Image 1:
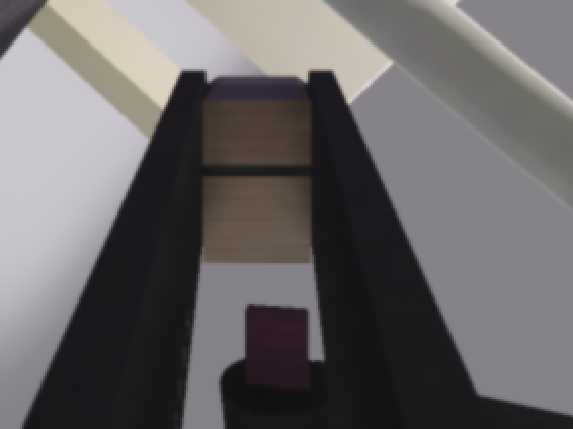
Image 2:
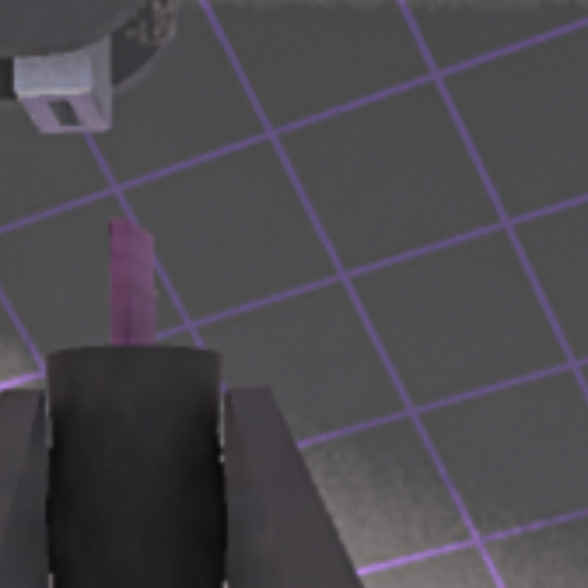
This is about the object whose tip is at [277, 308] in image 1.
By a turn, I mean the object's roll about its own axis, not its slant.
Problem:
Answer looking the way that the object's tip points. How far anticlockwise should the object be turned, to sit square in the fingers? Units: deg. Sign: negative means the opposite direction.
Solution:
-15
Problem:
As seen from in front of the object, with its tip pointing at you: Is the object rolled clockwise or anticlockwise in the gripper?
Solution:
clockwise
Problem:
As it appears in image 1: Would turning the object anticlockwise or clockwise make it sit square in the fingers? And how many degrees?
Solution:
anticlockwise, 15 degrees
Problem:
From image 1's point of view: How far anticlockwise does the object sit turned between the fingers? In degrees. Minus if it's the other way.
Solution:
-15
